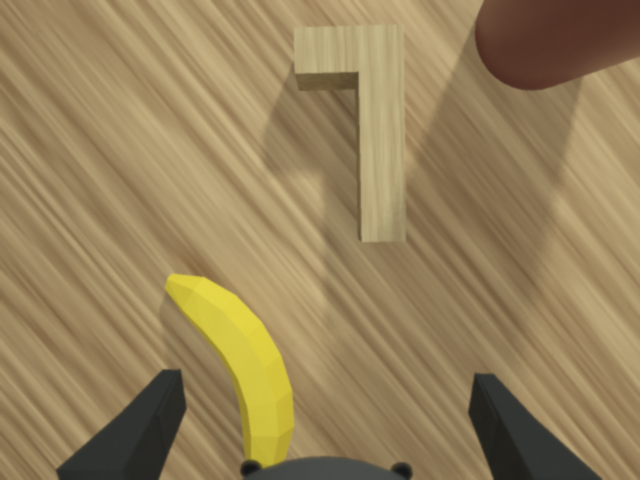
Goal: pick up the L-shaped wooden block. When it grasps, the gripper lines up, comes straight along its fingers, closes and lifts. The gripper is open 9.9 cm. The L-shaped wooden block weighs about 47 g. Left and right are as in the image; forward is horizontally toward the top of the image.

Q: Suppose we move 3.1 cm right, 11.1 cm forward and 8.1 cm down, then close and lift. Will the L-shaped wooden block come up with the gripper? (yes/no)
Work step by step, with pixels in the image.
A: Open fingertips: (292, 117) and (484, 117)
Their height above the table: 0.9 cm
Way in: clear.
The fingers overlap it by 2.4 cm from their tips.
Width at the pads: 2.1 cm
Once gripped, the pads press on it head-on.
Weight: about 47 g
Center of mass: (366, 121)
The pads can hold that.
Answer: yes
